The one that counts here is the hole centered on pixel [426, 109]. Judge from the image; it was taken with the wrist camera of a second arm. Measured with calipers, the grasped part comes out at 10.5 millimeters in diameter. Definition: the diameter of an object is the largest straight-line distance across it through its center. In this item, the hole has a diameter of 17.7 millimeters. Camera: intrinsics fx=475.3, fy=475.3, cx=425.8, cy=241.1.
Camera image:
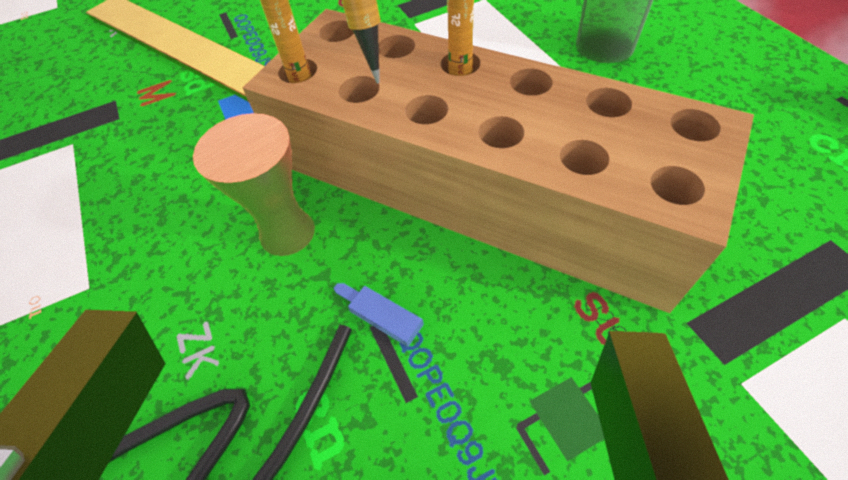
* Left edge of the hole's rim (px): (405, 111)
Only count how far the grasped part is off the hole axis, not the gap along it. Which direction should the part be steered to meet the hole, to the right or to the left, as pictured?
It should be steered to the right.
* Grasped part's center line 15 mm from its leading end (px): (368, 39)
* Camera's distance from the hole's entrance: 20.1 cm
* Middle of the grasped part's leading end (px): (378, 82)
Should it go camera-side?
No.
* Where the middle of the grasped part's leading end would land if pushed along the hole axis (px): (387, 134)
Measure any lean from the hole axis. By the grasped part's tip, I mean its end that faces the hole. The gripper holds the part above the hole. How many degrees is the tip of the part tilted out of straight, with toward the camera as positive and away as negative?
+15°
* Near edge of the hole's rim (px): (429, 124)
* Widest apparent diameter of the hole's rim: 43 px
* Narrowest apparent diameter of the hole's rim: 29 px
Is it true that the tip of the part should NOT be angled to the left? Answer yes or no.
no
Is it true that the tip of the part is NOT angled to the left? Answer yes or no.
yes
